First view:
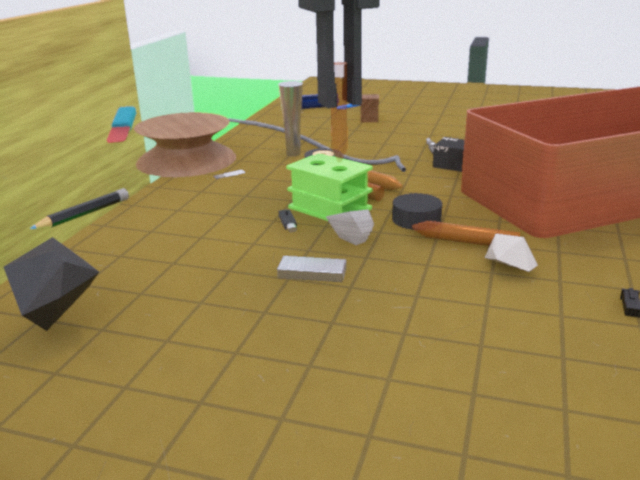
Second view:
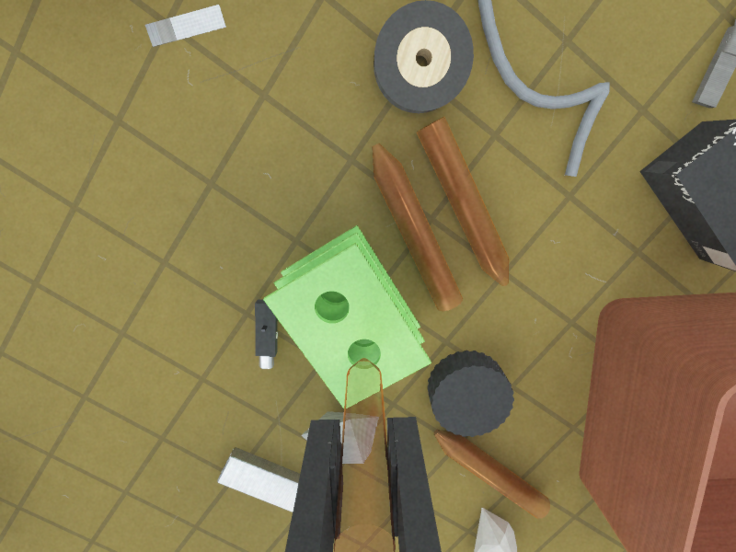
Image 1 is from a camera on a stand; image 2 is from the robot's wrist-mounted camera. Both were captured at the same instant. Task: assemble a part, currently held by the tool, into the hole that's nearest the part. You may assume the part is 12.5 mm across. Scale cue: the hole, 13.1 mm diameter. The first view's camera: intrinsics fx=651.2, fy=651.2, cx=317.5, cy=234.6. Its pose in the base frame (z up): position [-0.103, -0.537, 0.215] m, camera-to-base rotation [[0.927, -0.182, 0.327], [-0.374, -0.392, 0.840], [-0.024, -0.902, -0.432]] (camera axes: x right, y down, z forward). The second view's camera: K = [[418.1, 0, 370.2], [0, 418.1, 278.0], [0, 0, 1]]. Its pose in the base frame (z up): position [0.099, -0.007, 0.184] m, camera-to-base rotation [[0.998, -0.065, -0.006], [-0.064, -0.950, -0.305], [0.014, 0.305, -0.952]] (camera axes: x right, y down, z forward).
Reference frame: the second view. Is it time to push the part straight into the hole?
Yes. It's lined up and straight, so slide it straight in.
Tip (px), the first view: [339, 161]
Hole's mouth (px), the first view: [339, 168]
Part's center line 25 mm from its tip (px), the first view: [339, 131]
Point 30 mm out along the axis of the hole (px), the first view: [339, 132]
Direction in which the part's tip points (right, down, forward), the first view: [0.02, 0.90, 0.43]
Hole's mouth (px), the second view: [364, 354]
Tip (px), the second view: [364, 361]
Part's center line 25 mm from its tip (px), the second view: [364, 399]
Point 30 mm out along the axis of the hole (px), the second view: [364, 398]
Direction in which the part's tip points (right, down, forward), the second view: [-0.02, -0.30, 0.95]
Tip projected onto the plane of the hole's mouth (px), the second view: [364, 354]
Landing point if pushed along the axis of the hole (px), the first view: [339, 168]
